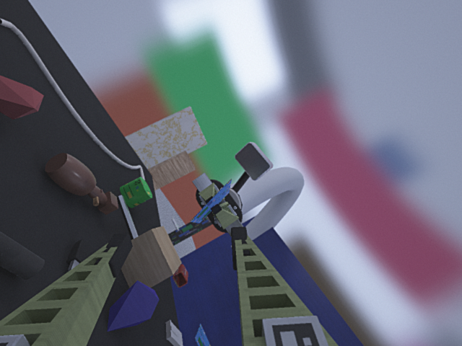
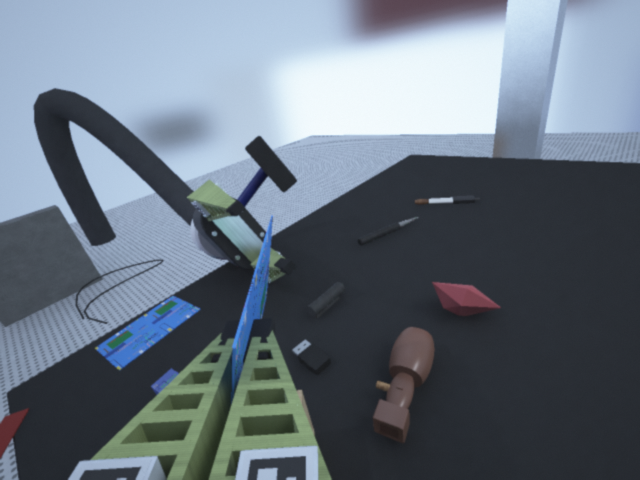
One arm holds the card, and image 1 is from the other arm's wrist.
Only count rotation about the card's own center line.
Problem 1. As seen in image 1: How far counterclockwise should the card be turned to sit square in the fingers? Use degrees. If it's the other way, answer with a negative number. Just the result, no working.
-11
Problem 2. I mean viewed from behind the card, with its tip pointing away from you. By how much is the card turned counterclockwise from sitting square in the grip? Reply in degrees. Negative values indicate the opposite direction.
-11
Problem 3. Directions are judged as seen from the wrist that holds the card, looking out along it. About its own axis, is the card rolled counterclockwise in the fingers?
No
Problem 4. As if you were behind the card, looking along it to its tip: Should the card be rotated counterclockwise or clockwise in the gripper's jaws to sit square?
Counterclockwise
